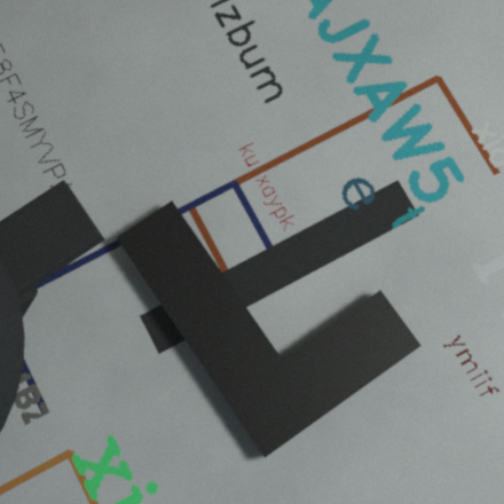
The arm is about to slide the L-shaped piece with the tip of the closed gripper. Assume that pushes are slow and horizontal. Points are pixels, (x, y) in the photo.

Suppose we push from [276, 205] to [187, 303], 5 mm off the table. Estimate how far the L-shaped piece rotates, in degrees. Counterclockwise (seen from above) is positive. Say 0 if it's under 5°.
27
